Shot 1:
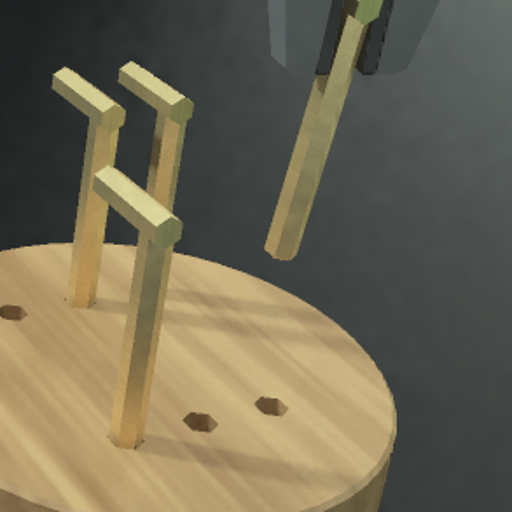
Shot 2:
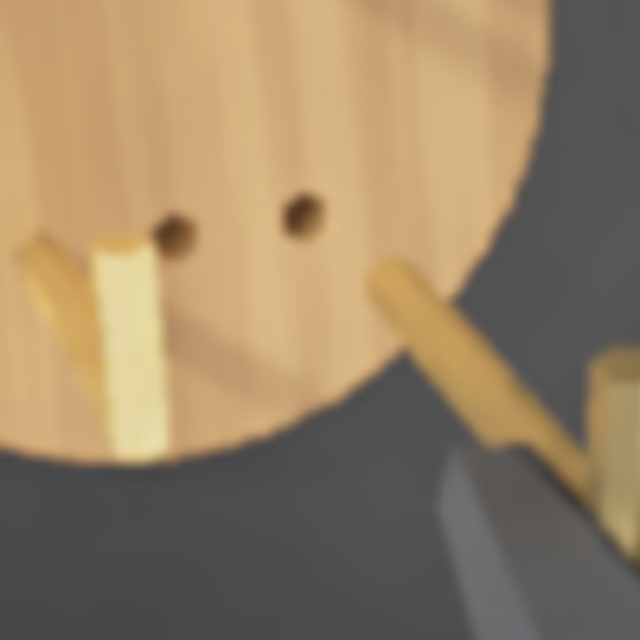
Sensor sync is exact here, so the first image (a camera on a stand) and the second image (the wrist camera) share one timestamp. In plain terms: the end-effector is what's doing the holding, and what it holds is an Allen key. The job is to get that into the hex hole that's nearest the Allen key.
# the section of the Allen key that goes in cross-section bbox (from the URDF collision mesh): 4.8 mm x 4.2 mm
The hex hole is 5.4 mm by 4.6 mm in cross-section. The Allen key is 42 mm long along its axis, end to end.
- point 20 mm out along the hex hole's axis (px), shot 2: (381, 295)
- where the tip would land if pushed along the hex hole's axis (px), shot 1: (252, 395)

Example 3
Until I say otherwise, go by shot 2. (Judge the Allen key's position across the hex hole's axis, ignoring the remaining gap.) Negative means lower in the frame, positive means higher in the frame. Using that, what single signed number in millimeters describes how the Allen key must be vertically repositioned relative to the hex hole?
-3.1 mm
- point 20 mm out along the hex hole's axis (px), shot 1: (294, 289)

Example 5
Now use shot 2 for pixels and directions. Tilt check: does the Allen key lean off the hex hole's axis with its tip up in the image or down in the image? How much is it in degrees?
5° up

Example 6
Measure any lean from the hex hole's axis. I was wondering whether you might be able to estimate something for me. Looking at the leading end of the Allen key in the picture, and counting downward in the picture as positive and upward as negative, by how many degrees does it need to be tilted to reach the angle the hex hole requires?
+5°
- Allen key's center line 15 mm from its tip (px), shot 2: (464, 367)
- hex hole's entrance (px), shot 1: (271, 406)
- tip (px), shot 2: (387, 279)
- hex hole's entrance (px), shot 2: (304, 217)

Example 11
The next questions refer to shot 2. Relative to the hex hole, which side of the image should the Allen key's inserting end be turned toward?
Right

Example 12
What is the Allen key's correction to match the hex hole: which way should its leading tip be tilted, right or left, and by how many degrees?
Right, 3 degrees
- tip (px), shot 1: (279, 252)
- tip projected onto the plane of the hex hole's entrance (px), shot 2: (292, 185)
